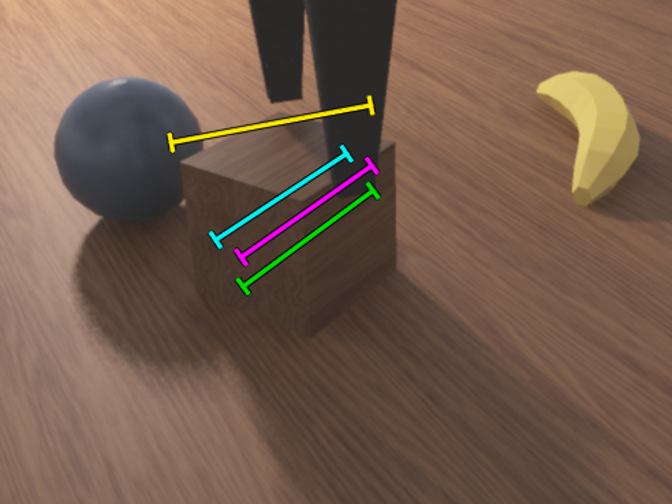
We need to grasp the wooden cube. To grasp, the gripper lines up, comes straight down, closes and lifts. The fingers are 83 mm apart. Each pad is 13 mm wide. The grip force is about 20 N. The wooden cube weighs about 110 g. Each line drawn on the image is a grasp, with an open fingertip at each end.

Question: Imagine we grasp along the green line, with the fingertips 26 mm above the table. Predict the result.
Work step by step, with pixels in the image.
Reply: Open fingertips: [243, 286] and [373, 190]
Way in: clear.
The fingers overlap it by 30 mm from their tips.
Width at the pads: 56 mm
Once gripped, the pads press on it head-on.
Weight: about 110 g
Center of mass: [294, 218], 11 mm horizontally from the middle of where it's gripped
The pads can hold that.
Answer: It's held firmly, and lifts cleanly.
